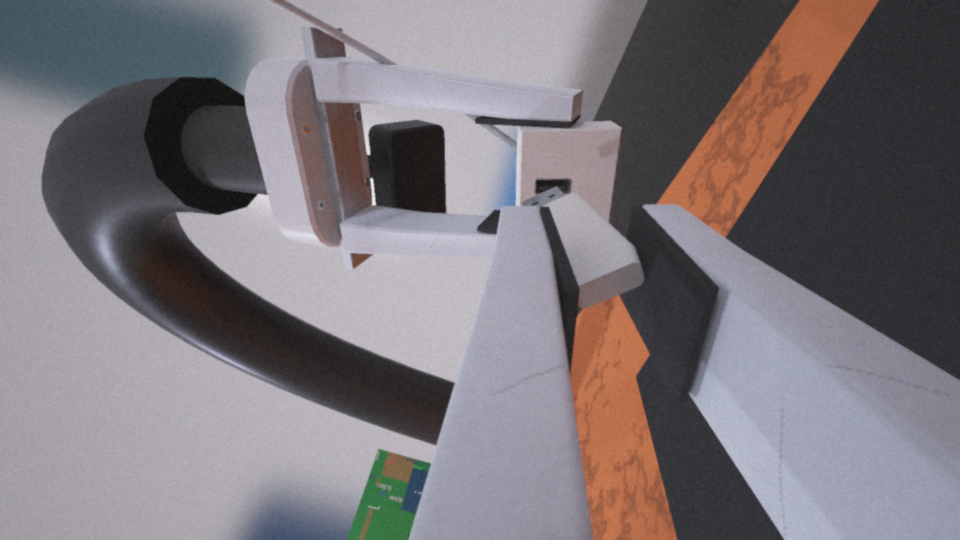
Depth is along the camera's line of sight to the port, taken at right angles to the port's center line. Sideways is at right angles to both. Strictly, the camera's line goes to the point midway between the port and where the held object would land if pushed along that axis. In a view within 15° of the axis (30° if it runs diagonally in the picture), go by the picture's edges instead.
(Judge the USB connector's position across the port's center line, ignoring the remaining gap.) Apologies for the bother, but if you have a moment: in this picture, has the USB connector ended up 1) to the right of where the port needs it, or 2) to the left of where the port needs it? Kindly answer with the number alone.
2
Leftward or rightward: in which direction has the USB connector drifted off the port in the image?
Leftward
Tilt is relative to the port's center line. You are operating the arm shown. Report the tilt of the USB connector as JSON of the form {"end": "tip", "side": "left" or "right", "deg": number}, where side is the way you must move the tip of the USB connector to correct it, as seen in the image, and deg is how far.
{"end": "tip", "side": "right", "deg": 8}
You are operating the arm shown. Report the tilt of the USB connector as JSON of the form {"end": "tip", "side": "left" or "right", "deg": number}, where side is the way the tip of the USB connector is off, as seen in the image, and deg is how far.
{"end": "tip", "side": "left", "deg": 8}
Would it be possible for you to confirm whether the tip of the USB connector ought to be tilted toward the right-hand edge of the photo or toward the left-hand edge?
It ought to be tilted toward the right-hand edge.
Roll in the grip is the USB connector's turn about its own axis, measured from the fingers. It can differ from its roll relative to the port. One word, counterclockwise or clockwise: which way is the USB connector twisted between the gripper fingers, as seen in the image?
counterclockwise
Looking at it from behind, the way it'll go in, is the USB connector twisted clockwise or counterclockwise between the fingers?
counterclockwise
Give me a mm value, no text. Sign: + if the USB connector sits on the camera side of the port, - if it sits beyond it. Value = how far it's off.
7.1
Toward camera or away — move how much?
7.1 mm away from the camera.
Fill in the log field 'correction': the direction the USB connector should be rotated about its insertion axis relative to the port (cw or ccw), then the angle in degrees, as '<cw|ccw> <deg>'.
cw 22
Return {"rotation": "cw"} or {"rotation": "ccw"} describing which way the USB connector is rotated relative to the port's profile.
{"rotation": "ccw"}
